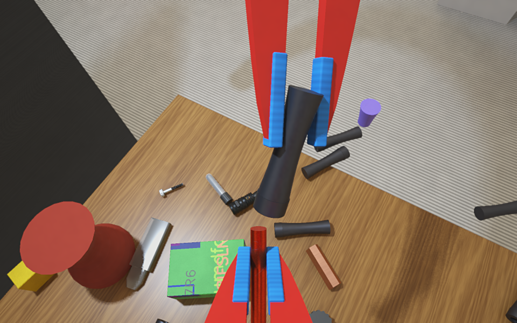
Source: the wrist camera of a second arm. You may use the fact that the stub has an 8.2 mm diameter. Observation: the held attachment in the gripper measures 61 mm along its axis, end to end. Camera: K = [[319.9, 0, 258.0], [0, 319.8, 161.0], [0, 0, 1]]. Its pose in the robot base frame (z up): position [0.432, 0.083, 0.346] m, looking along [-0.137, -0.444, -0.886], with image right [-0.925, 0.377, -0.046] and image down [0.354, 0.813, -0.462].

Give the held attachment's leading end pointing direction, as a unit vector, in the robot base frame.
[0.51, 0.50, -0.70]
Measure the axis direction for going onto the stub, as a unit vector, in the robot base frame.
[0.34, 0.77, -0.55]
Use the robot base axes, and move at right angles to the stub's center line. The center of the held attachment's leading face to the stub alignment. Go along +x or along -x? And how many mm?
+x, 5 mm
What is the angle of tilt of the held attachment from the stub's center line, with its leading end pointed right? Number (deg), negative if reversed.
-15
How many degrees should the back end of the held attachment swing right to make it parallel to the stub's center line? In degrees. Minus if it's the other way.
-15
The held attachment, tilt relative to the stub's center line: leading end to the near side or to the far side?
far side
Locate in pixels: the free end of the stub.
[258, 228]
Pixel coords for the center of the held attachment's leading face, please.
[269, 209]
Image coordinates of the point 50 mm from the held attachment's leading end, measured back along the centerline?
[298, 114]
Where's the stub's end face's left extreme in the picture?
[250, 228]
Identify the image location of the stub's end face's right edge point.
[266, 228]
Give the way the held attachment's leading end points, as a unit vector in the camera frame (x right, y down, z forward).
[-0.26, 0.91, 0.33]
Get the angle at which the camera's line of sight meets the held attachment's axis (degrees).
63°
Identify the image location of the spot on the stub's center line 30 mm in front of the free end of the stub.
[258, 169]
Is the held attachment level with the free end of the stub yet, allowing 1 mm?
no
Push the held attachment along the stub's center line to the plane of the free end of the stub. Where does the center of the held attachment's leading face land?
[269, 228]
